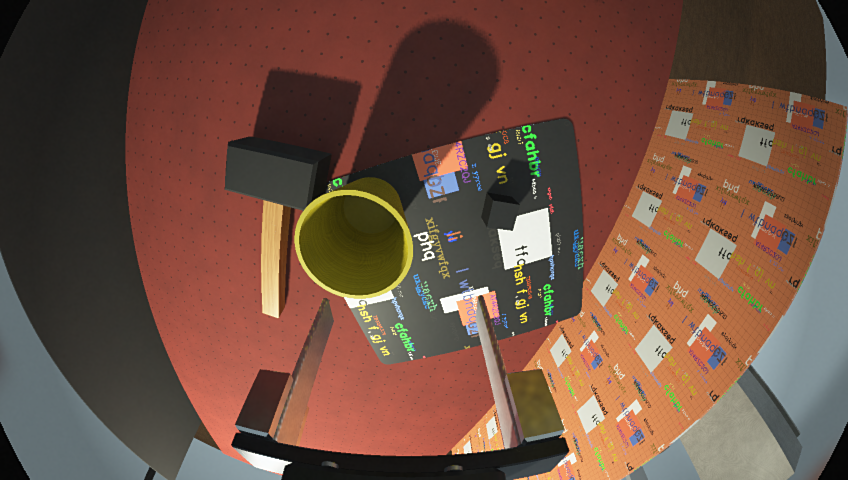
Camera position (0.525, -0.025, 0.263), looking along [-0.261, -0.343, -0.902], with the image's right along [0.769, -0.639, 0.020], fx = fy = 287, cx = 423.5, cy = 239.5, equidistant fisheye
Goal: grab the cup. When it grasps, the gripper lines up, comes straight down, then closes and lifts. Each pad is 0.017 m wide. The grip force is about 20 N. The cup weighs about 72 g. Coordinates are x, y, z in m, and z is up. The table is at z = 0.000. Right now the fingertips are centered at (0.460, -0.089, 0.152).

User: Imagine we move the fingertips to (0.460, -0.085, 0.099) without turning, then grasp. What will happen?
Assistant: The fingers miss it, and close on air.

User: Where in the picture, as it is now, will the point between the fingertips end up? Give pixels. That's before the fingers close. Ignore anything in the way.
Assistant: (401, 253)

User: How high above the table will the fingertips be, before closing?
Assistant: 0.099 m
